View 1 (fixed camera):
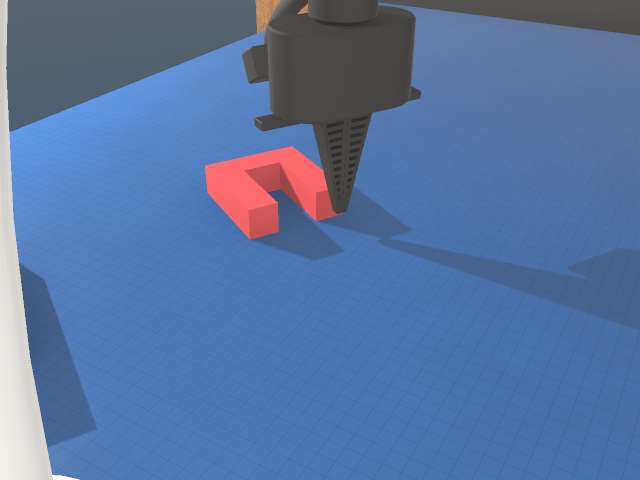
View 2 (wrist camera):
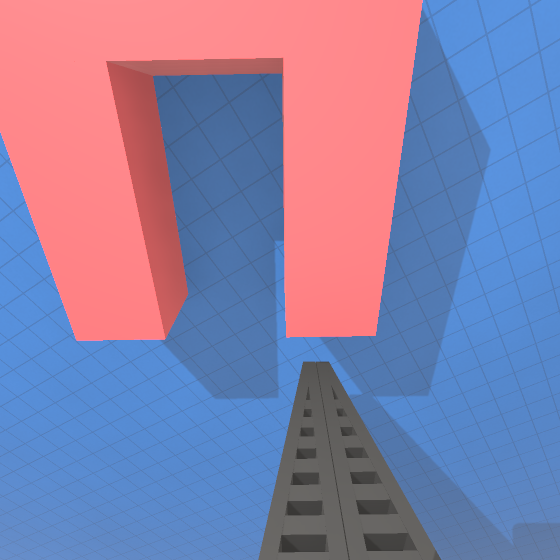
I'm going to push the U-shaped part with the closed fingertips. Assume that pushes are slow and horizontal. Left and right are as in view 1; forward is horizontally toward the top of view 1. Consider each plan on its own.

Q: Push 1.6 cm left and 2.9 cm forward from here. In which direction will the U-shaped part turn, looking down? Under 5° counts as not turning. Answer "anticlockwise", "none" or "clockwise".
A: anticlockwise

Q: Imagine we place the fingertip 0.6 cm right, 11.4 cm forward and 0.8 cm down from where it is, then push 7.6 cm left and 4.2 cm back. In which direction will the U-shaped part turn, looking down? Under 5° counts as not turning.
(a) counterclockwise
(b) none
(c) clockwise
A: a

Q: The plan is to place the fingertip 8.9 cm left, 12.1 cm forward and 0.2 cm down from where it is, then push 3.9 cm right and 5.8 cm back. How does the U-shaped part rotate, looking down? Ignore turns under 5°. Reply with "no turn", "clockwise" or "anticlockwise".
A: clockwise

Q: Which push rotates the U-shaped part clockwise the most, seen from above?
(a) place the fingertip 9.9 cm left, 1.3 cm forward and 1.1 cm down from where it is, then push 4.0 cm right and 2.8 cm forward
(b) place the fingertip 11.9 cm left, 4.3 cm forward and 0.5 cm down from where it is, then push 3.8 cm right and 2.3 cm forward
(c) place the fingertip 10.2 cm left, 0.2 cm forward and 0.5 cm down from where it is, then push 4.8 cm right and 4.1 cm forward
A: (b)

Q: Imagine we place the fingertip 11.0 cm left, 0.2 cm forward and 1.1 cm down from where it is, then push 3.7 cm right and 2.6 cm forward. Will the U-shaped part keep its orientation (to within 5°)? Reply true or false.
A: true

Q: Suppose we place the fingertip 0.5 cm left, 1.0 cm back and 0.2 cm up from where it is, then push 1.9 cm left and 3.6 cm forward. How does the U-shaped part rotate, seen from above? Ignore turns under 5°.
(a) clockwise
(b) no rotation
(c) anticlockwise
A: c
